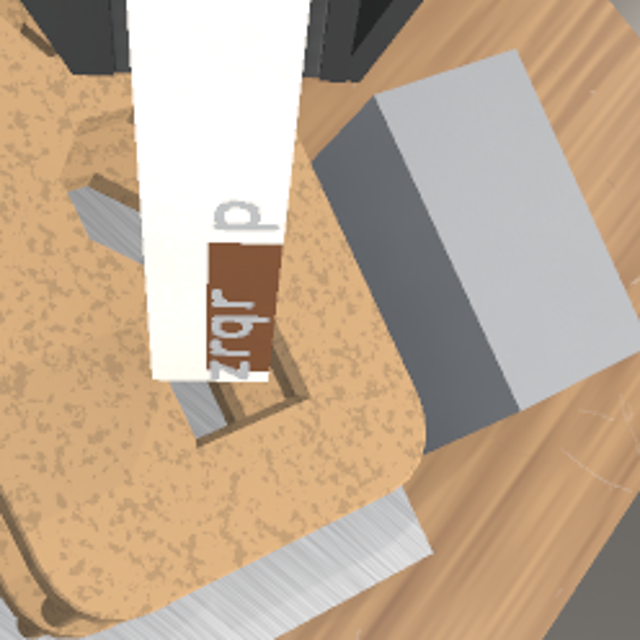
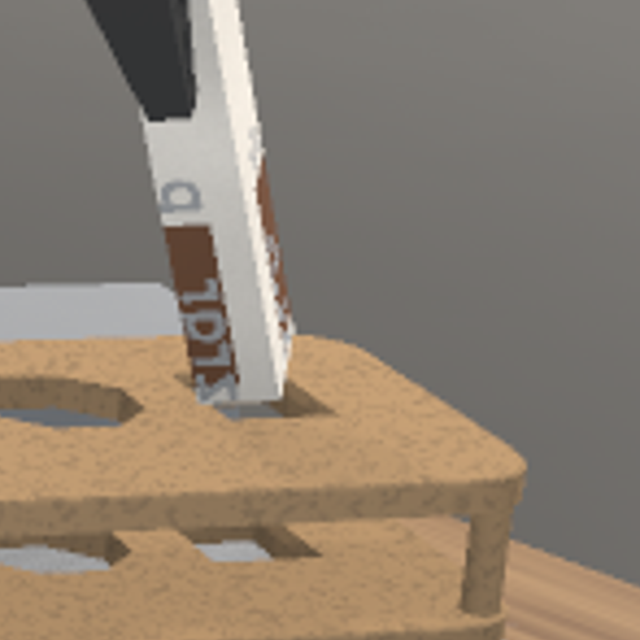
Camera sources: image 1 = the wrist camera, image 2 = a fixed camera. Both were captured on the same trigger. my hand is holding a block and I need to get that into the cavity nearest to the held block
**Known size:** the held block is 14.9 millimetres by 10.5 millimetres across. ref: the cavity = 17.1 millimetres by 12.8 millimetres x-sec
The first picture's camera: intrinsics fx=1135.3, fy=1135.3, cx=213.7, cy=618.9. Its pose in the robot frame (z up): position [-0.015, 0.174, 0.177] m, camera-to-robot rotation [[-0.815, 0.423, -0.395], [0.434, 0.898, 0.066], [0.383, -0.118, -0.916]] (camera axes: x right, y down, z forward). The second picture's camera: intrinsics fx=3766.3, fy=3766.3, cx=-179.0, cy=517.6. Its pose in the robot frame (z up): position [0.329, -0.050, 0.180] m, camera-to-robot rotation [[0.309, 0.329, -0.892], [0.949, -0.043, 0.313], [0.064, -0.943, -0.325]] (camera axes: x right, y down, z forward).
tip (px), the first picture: (210, 347)
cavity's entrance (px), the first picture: (230, 371)
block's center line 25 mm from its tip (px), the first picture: (213, 219)
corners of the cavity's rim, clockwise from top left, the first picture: (157, 349), (261, 308), (300, 392), (199, 436)
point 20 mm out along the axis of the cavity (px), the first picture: (297, 318)
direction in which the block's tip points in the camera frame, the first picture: [-0.01, 0.34, 0.94]
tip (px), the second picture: (246, 368)
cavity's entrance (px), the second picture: (253, 394)
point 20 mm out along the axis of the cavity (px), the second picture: (269, 244)
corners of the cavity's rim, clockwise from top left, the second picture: (181, 376), (270, 373), (326, 412), (234, 416)
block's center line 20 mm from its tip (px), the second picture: (222, 240)
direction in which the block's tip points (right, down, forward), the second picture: [0.21, 0.77, 0.60]
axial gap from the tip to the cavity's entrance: 5 mm
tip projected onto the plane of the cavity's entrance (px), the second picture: (242, 404)
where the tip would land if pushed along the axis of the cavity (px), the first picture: (197, 359)

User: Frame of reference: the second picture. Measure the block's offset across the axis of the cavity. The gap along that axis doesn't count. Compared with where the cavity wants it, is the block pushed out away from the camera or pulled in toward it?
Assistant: Pulled in

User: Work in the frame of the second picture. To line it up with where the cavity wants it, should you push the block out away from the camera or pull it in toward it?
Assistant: Push out

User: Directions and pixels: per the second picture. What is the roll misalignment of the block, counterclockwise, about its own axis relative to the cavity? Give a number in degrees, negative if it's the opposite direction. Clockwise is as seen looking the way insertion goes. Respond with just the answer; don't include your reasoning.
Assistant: -31.6

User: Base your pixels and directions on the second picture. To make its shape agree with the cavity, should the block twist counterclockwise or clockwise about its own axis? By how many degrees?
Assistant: 31.6 degrees counterclockwise

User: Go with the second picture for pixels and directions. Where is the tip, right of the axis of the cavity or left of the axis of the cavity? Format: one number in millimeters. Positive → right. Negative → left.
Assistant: -1

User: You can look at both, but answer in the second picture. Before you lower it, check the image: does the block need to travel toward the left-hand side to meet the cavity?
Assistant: No

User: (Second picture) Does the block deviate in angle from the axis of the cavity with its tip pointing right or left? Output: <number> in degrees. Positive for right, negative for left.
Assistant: 13.1

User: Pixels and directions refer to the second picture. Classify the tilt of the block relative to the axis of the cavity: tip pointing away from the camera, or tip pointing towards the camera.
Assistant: away

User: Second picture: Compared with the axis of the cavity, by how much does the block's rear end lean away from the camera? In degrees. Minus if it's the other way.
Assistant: -21.2
